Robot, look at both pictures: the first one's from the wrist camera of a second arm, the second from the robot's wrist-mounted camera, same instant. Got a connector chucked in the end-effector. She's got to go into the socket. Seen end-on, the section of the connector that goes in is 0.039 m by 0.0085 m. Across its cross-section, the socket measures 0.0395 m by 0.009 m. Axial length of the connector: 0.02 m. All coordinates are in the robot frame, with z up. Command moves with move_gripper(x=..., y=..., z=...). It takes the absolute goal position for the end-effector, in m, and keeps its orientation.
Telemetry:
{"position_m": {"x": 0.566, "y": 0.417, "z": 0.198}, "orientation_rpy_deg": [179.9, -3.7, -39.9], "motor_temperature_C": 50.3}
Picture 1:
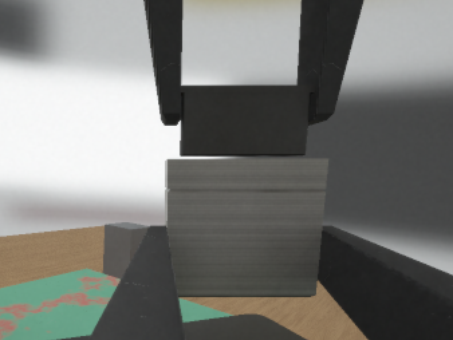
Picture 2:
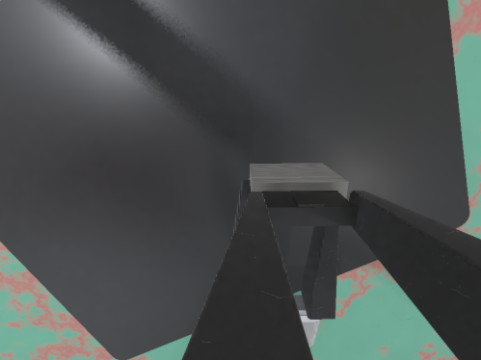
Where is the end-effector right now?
{"x": 0.566, "y": 0.417, "z": 0.198}
